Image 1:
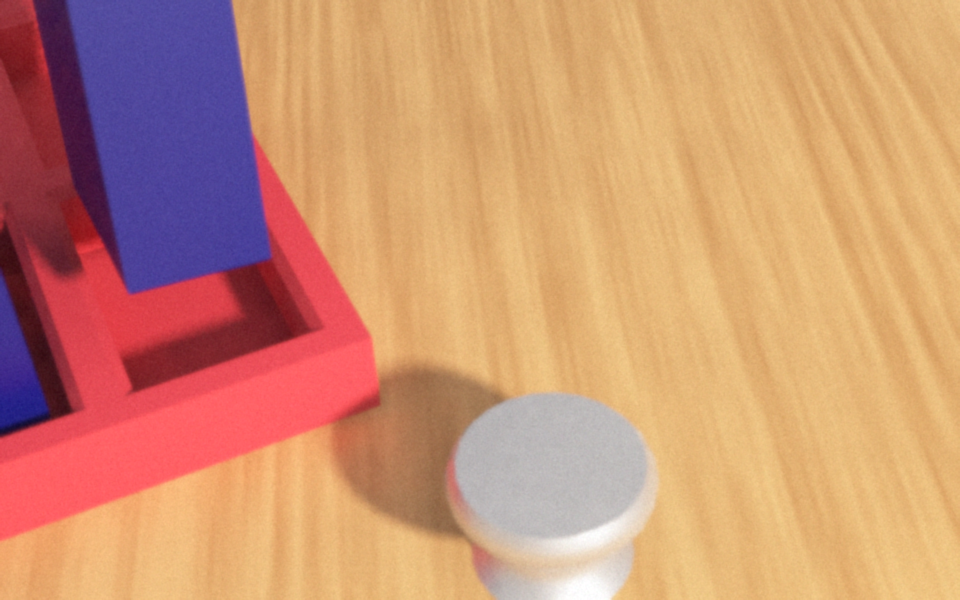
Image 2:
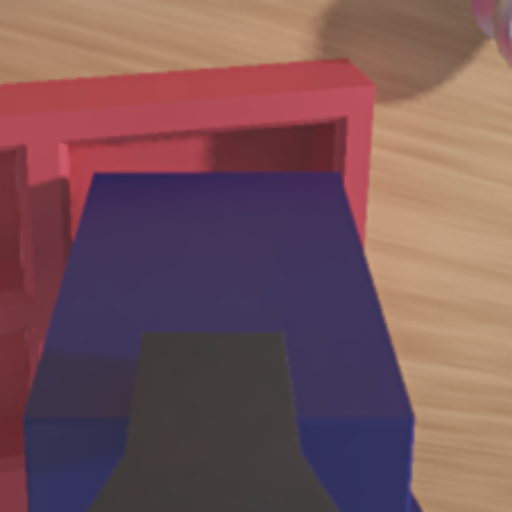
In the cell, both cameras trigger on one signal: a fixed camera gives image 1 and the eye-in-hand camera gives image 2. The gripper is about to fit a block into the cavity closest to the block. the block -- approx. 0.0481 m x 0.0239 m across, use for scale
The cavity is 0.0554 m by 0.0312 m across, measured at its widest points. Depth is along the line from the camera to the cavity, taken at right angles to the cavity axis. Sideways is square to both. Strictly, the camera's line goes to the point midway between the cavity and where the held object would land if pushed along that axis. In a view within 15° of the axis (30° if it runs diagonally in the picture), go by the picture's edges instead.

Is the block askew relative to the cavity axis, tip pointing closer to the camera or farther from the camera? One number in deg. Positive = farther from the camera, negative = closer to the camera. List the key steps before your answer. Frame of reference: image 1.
If it were straight, the block would be seen about 51° from end-on
It's seen about 65° from end-on
Its rear end leans 65 - 51 = 14° farther from the camera, so its tip points closer to the camera
Answer: -14

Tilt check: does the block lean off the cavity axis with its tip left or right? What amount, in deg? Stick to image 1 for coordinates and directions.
Left, 3°

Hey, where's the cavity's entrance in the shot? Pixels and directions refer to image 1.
(176, 256)

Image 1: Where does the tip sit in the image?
(167, 221)

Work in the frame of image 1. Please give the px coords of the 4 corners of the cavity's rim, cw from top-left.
(55, 194), (214, 147), (310, 324), (131, 385)

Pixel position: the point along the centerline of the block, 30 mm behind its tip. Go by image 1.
(136, 59)

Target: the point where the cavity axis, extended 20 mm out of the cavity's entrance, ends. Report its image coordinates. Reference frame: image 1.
(155, 168)

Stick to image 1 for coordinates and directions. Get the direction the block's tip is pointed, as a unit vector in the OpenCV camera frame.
[0.07, 0.87, 0.49]

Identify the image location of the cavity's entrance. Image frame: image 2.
(207, 206)

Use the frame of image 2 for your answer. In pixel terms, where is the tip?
(216, 226)

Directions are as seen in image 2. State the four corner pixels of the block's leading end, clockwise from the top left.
(96, 173), (336, 173), (333, 278), (100, 278)

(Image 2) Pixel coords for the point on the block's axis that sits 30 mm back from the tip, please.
(217, 302)

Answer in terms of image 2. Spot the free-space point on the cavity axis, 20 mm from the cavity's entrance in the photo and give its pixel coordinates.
(231, 256)

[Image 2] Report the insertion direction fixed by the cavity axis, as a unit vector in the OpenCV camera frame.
[-0.23, -0.34, 0.91]

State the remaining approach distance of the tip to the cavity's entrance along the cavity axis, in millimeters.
8.1 mm

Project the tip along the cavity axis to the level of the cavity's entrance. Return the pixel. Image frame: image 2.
(207, 207)

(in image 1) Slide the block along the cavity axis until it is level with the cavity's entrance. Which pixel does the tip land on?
(175, 256)
